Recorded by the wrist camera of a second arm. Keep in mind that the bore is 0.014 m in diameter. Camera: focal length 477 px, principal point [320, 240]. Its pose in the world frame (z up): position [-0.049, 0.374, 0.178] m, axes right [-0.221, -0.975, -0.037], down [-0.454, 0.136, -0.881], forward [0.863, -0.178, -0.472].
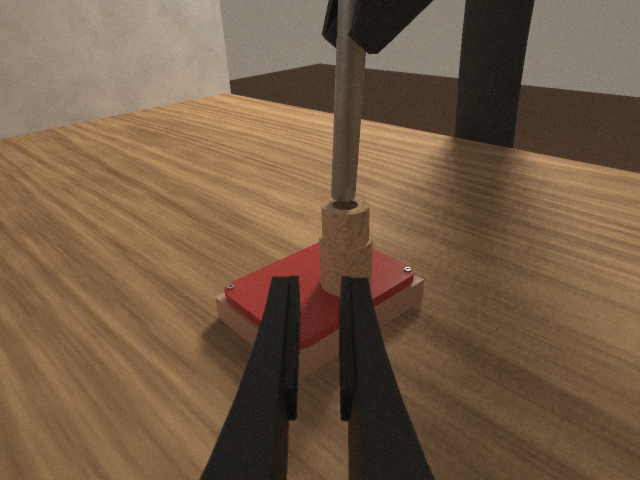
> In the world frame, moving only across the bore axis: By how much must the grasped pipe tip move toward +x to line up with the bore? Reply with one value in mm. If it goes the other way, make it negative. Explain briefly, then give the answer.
Move to the right ≈ 1.1 mm, along [-0.26, -0.97, 0.00]
Move further from the camera ≈ -5.7 mm, along [0.97, -0.26, 0.00]
x: 1.1 × -0.26 + -5.7 × 0.97 = -5.8 mm
=> -5.8

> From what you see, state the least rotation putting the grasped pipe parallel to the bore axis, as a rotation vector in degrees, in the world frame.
[-1, 9, 0]

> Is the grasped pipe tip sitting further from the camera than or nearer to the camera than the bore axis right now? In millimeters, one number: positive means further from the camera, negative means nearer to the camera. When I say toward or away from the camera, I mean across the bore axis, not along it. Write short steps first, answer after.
Leading end at [343, 195], bore at [345, 204]
Gap along the axis ≈ 3.1 mm
Pushed straight in, it lands at [343, 200]
Its miss has a component of 4.2 px further from the camera
Scale that way ≈ 0.74 px/mm
Offset = 4.2 / 0.74 = 5.7 mm
=> 5.7

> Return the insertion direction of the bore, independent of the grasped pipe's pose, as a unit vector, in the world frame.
[0.00, 0.00, -1.00]

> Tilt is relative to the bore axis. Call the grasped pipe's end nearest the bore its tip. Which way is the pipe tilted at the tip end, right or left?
Left

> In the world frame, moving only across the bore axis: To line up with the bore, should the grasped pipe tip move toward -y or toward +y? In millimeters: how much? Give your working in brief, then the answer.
Move to the right ≈ 1.1 mm, along [-0.26, -0.97, 0.00]
Move further from the camera ≈ -5.7 mm, along [0.97, -0.26, 0.00]
y: 1.1 × -0.97 + -5.7 × -0.26 = 0.4 mm
=> 0.4 mm +y

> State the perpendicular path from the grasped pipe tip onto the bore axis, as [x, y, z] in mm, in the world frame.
[-5.8, 0.4, 0.0]

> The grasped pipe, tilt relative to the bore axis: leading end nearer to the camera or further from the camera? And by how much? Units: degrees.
9° further

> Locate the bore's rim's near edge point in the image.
[345, 210]

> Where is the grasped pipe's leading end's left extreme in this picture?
[330, 195]

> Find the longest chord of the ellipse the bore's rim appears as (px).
26

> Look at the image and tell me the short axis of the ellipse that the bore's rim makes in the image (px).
10

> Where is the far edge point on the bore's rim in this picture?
[345, 199]

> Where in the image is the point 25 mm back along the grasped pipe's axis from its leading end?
[345, 154]

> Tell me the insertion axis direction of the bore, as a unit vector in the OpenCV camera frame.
[0.04, 0.88, 0.47]

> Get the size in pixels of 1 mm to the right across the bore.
1.8

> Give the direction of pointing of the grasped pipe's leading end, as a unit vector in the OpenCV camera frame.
[-0.02, 0.80, 0.60]

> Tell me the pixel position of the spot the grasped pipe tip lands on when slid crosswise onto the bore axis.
[345, 199]

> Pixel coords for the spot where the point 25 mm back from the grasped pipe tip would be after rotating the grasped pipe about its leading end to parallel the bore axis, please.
[342, 151]
